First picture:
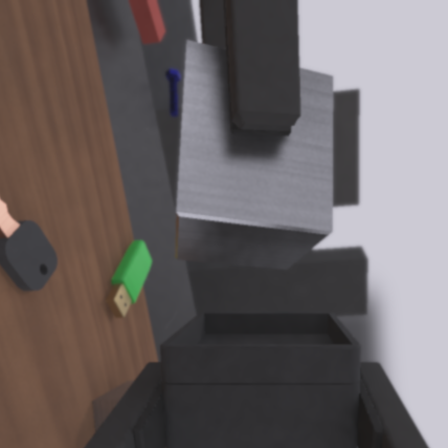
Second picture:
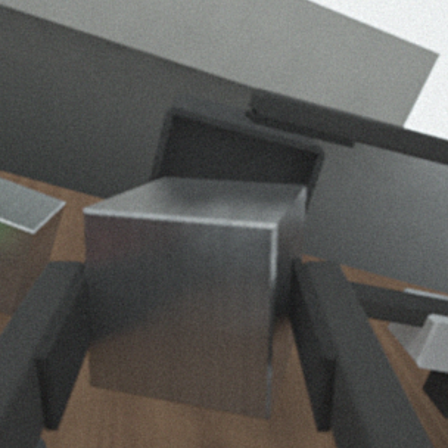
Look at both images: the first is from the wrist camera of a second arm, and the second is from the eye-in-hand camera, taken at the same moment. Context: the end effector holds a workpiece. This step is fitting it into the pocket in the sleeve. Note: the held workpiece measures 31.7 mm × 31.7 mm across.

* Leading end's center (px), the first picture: (244, 248)
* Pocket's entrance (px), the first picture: (263, 325)
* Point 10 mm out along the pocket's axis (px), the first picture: (263, 286)
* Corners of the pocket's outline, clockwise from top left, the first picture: (168, 344), (204, 313), (328, 313), (352, 344)
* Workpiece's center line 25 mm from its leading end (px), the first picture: (247, 150)
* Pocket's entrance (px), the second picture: (226, 204)
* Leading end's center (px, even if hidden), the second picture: (231, 250)
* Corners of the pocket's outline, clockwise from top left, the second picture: (173, 114), (319, 153), (274, 285), (138, 251)
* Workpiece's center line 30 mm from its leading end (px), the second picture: (188, 298)
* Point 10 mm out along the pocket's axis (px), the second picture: (227, 216)
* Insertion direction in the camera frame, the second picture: [0.01, -0.29, 0.96]
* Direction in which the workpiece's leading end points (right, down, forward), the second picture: [0.30, -0.18, 0.94]
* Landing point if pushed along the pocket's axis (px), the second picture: (228, 221)
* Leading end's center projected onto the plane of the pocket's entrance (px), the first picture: (245, 327)
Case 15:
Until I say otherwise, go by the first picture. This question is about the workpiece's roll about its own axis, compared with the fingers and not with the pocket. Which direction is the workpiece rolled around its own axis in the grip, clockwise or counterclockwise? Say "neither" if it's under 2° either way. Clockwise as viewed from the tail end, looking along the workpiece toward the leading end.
neither
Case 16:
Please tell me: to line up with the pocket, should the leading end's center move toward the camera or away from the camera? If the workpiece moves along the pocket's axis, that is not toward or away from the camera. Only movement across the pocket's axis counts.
Away
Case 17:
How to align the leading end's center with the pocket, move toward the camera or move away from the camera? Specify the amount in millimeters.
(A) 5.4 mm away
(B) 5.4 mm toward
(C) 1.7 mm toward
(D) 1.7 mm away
D
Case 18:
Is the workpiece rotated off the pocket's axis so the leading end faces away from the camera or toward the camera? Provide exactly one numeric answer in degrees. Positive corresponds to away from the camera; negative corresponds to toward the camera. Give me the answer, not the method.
-18
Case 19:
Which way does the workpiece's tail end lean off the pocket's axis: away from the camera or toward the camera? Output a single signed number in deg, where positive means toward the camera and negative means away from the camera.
-18
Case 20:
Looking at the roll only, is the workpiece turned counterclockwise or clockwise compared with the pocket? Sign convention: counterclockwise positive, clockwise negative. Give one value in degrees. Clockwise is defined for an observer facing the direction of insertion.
16
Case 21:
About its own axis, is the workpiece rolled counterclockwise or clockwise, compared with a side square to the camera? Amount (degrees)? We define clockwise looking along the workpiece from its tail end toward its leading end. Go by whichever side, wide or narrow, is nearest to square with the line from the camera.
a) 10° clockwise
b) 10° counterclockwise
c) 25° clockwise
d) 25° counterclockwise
b
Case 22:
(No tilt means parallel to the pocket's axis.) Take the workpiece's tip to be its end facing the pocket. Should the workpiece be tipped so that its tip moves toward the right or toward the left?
Its tip should move toward the right.
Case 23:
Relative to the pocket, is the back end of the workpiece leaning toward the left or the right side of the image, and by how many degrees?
Toward the right side, 2 degrees
